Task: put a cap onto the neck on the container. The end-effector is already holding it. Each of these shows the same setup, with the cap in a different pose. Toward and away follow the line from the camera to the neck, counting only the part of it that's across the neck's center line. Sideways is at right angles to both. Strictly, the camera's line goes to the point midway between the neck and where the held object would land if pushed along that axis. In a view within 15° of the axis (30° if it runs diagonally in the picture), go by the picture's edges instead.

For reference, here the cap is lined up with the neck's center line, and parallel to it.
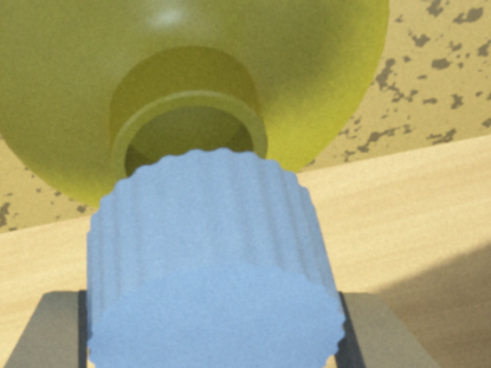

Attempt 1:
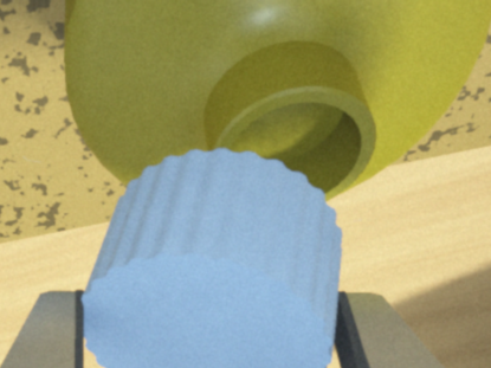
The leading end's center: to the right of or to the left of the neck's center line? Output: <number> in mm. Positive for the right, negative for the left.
-11.7

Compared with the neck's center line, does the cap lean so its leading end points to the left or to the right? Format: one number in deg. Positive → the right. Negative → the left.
15
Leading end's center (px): [222, 242]

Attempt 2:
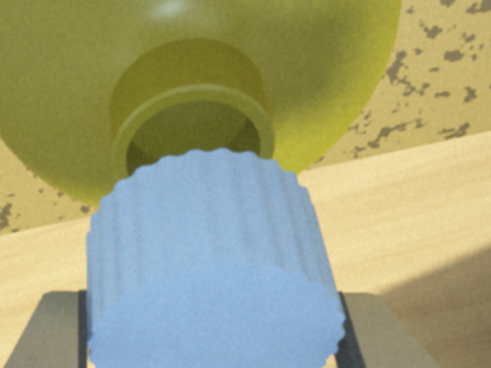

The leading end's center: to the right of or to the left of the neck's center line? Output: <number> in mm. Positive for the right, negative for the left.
-0.7

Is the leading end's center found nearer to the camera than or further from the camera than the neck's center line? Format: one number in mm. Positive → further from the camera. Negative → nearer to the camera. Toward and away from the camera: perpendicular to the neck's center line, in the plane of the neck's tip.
3.0

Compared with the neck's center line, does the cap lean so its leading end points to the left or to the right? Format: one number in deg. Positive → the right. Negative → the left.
0
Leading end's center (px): [198, 239]

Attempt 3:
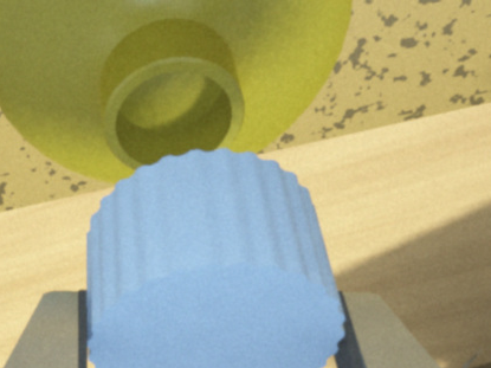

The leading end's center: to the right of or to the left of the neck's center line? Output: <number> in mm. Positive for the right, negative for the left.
1.1

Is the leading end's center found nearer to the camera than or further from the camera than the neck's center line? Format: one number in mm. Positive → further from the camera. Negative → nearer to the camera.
-3.6

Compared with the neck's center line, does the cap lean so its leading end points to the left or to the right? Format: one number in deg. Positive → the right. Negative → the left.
1
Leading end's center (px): [198, 239]

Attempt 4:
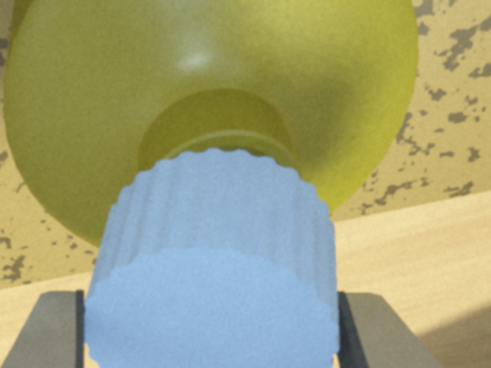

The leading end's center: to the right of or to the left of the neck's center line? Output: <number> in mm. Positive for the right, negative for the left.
-1.9

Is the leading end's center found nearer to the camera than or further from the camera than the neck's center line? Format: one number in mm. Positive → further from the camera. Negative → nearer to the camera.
-0.7

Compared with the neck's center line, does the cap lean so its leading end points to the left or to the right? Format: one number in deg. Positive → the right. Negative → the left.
11
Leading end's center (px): [216, 246]

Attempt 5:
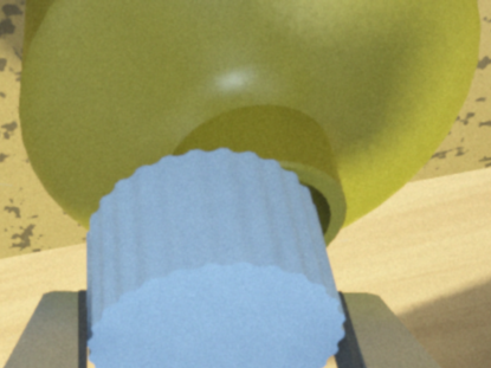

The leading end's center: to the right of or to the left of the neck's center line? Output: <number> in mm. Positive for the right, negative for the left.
-8.0

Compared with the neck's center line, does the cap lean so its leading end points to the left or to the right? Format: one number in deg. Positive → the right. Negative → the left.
0
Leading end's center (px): [198, 239]

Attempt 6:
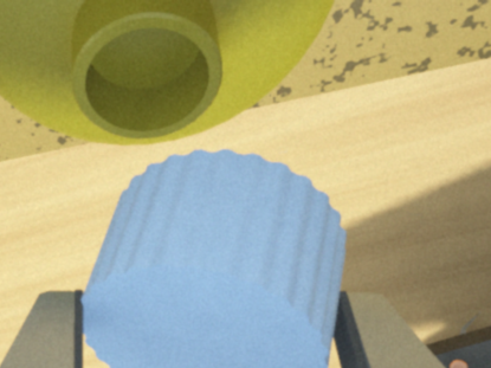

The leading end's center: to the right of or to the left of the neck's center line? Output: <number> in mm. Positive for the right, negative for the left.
9.1

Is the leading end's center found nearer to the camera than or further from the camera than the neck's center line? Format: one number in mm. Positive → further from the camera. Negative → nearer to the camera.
3.1

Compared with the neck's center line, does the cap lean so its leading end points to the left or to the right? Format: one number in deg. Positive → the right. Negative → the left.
17
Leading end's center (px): [225, 238]

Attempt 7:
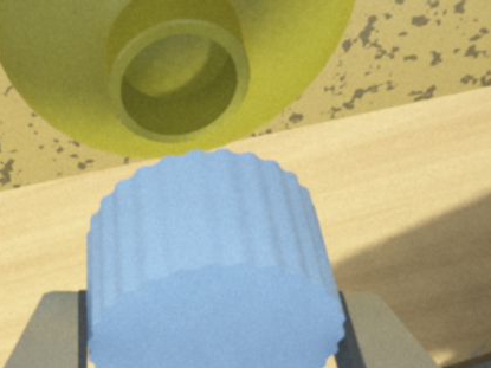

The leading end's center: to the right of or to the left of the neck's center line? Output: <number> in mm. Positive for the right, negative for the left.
0.2

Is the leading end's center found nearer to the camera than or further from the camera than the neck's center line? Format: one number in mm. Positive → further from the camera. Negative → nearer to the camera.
-0.6

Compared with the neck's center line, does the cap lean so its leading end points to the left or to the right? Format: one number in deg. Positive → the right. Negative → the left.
0
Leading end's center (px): [198, 239]
